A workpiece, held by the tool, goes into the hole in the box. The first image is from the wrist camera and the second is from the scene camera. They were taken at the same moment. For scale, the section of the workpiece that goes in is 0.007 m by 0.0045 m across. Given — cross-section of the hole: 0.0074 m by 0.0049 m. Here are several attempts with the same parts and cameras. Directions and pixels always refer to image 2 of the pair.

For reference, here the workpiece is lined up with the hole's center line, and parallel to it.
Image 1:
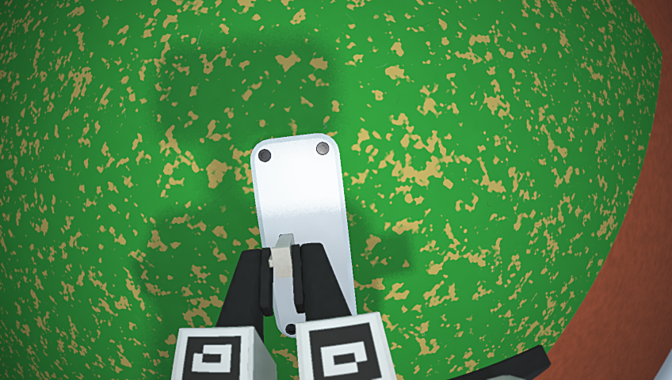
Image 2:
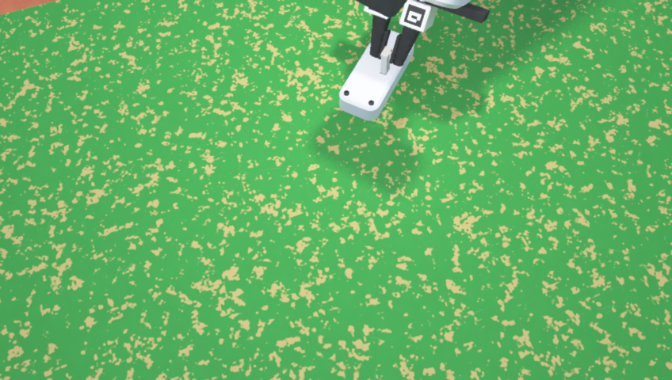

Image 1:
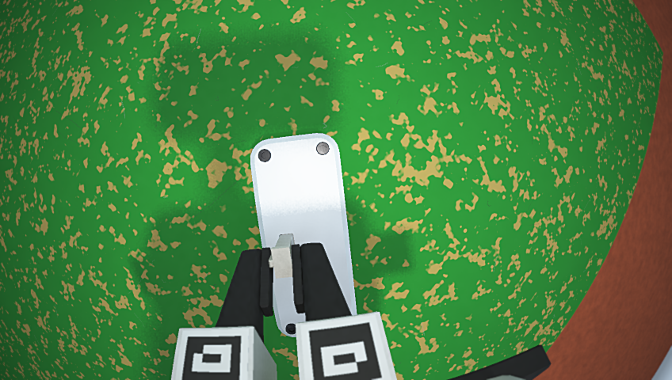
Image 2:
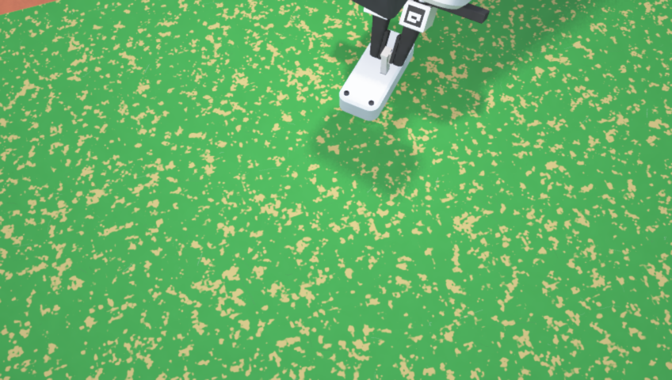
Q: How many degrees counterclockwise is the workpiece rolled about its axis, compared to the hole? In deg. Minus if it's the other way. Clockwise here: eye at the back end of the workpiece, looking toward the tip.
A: 0

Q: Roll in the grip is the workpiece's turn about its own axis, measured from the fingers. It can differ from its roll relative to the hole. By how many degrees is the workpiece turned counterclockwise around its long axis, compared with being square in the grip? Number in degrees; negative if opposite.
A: 0

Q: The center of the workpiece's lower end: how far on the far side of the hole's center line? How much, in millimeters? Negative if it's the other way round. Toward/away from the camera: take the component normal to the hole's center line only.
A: -0.1
